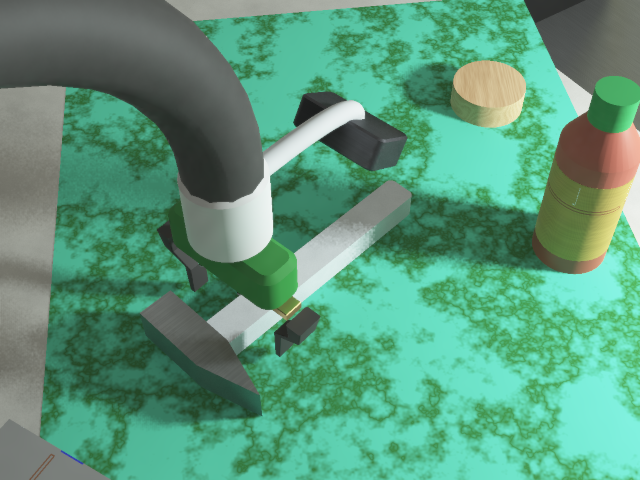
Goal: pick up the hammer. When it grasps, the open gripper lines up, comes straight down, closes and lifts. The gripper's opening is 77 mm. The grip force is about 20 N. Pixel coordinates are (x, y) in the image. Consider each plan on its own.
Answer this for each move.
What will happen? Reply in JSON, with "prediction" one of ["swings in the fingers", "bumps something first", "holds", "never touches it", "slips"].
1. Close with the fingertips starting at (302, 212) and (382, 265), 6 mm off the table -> {"prediction": "swings in the fingers"}
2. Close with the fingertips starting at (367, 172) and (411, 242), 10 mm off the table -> {"prediction": "swings in the fingers"}
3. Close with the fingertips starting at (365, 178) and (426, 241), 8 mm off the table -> {"prediction": "swings in the fingers"}
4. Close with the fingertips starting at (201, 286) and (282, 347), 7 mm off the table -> {"prediction": "holds"}
